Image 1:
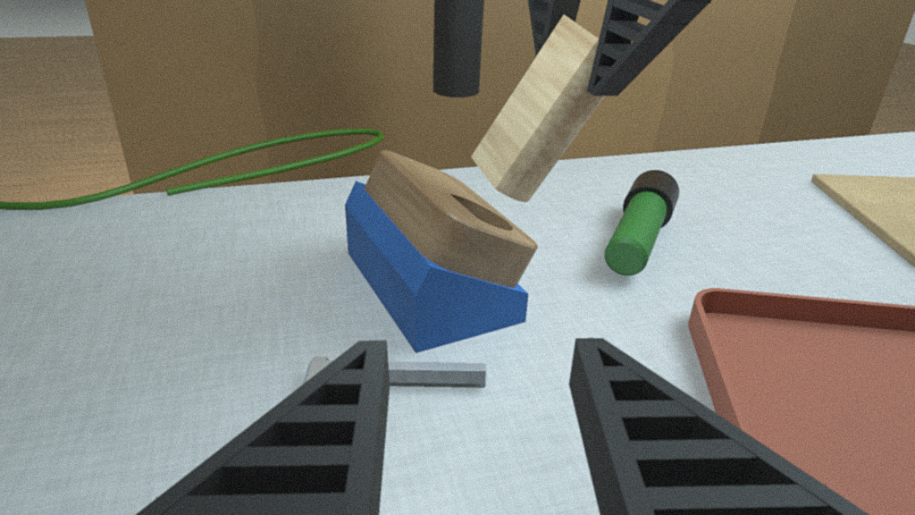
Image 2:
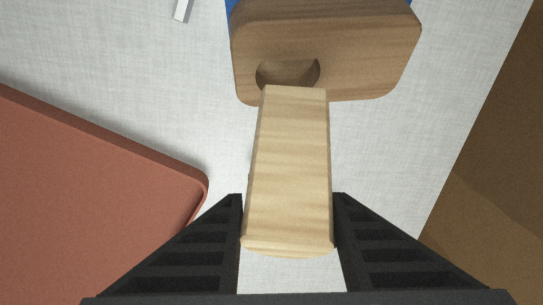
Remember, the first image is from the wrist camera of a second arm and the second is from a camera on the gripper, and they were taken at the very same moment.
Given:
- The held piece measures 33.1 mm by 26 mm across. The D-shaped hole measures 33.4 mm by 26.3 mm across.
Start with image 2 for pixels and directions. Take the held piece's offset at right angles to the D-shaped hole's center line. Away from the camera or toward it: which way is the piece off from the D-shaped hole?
away
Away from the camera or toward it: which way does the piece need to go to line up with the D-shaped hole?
toward
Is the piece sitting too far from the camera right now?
Yes
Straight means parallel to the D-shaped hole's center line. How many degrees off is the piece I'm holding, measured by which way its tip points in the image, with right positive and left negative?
11°
